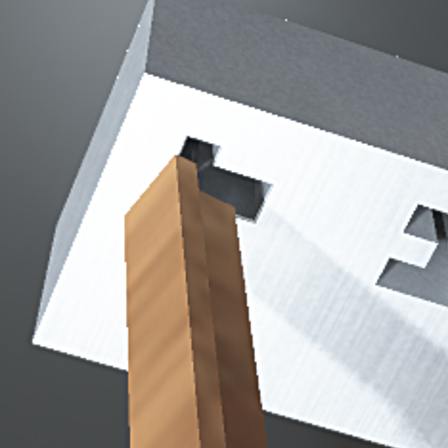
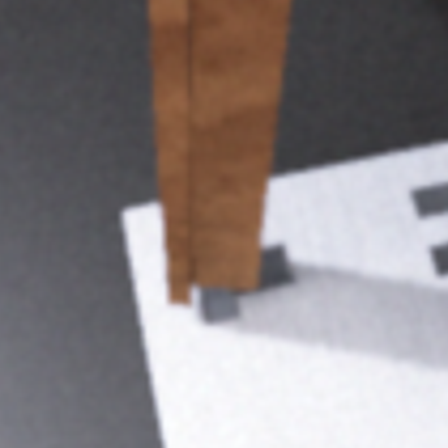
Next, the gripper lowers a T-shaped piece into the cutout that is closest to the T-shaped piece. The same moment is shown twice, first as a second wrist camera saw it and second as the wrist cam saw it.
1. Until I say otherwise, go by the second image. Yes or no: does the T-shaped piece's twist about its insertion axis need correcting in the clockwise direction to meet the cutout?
No
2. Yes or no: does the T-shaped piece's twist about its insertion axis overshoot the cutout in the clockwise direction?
Yes
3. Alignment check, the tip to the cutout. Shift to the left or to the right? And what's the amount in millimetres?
3.2 mm right
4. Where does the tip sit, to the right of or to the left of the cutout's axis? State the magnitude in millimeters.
3.2 mm left
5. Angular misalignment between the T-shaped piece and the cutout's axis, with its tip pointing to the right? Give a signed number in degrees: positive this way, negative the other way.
-7
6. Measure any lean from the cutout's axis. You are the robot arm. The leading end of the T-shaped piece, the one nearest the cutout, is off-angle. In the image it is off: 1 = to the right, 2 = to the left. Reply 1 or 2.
2
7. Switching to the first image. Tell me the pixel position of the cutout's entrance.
(217, 189)
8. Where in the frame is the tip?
(186, 203)
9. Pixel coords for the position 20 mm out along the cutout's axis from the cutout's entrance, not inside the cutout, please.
(211, 328)
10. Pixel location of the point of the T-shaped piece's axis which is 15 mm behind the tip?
(196, 310)
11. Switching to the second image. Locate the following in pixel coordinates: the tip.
(214, 270)
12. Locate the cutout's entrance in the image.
(243, 272)
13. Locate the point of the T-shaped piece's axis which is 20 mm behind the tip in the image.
(217, 172)
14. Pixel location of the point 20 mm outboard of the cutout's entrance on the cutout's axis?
(228, 183)
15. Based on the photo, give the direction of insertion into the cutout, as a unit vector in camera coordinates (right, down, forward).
[0.02, 0.42, 0.91]
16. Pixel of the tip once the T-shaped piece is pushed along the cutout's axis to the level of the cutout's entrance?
(217, 281)
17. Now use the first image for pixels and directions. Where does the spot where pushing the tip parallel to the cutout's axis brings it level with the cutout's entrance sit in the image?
(187, 184)
